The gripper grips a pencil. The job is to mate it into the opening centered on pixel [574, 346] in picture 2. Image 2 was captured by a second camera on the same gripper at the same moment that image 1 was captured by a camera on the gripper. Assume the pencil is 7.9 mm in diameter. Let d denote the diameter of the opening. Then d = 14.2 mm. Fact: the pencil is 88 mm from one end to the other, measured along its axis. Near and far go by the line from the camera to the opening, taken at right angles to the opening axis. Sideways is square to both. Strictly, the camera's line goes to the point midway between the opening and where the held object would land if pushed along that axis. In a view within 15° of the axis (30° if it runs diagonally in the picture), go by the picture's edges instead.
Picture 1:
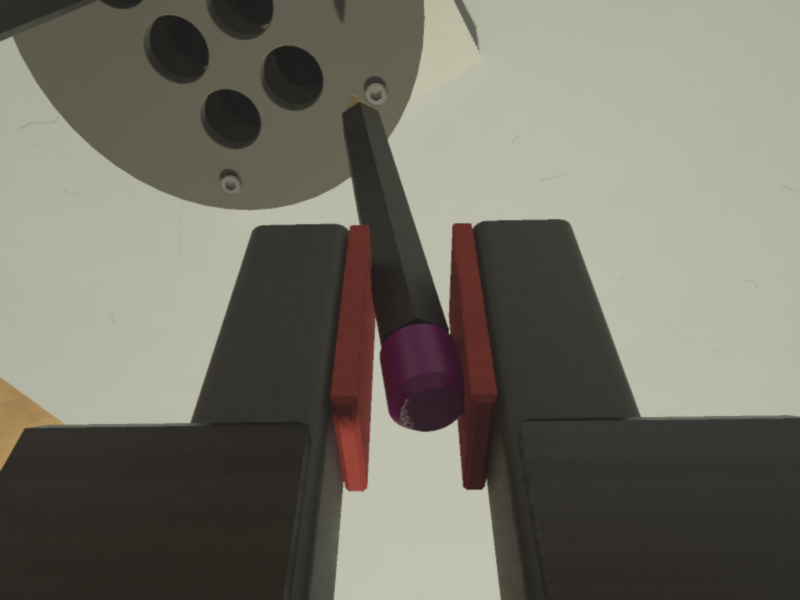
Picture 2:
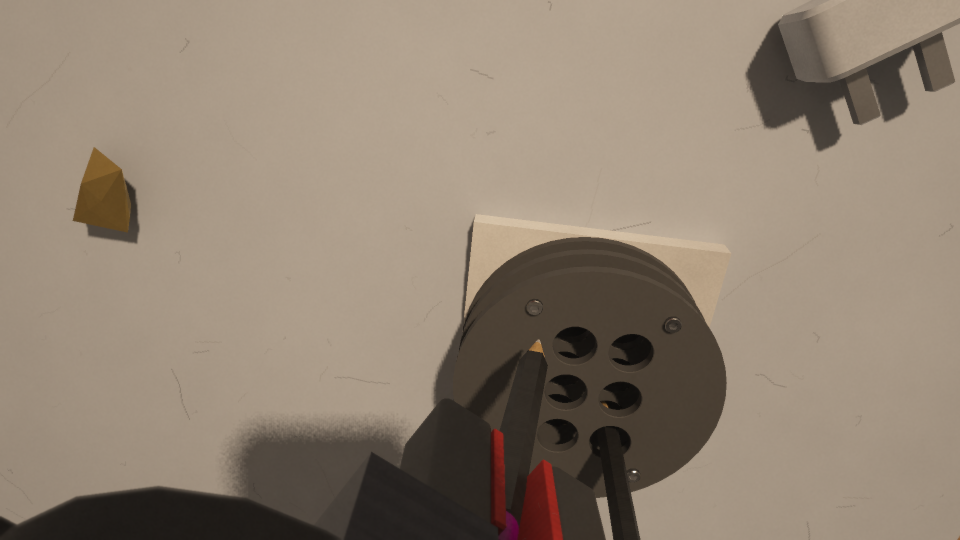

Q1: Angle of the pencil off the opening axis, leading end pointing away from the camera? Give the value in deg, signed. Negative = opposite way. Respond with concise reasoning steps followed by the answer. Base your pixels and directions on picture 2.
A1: If it were straight, the pencil would be seen about 30° from end-on
It's seen about 24° from end-on
Its rear end leans 30 - 24 = 6° towards the camera, so its leading end points away from the camera
Final answer: 6
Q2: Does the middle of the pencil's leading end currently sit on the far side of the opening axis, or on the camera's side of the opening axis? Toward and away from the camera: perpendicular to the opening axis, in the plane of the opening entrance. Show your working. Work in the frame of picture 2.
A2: Picture 2: leading end at (538, 340), opening at (574, 346)
Picture 1: leading end at (354, 96), opening at (291, 78)
Let g be the gap along the axis, d the offset away from picture 2's camera, and s the offset to the right in picture 2
s ≈ -11.0 mm
In picture 2 it looks -2.8 mm out along the axis: 0.51 g + 0.86 d + 0.05 s = -2.8
In picture 1 it looks 12.6 mm across the axis (right is positive): -0.98 d - 0.22 s = 12.6
Solving: g = 13.1 mm, d = -10.4 mm
Final answer: Camera's side
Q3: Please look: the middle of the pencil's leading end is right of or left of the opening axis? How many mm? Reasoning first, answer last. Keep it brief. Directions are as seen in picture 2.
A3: Leading end at (538, 340), opening at (574, 346)
Gap along the axis ≈ 12.8 mm
Pushed straight in, it lands at (538, 320)
Its miss has a component of 34.5 px left
Scale that way ≈ 3.13 px/mm
Offset = 34.5 / 3.13 = 11.0 mm
Final answer: 11.0 mm left
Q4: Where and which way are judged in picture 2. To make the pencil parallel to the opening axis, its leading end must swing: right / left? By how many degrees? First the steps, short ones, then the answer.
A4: Leading end at (538, 340)
50 mm back along its center line: (517, 431)
If it were straight, that would be at (540, 454)
The difference has a component of 20.6 px left
At about 4.51 px/mm, that's 20.6 / 4.51 = 4.6 mm
Its rear end leans asin(4.6 / 50) = 5° that way, so its leading end points right
Final answer: 5 degrees left
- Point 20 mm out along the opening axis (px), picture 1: (276, 107)
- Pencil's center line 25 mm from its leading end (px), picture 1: (365, 142)
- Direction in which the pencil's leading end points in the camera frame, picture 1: [-0.14, -0.60, 0.79]
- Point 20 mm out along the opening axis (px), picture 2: (579, 381)
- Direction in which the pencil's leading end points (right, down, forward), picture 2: [0.18, -0.29, 0.94]
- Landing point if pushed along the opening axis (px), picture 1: (358, 78)
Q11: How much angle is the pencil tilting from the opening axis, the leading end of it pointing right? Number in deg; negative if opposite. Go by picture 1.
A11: -8
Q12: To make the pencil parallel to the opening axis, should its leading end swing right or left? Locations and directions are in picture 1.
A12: Right
